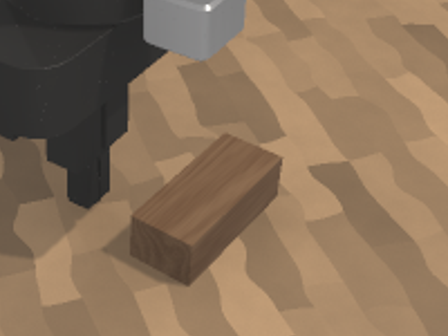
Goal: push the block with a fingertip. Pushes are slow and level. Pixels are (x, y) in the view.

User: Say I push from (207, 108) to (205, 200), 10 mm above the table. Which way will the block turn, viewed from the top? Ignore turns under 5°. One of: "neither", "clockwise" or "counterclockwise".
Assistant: clockwise
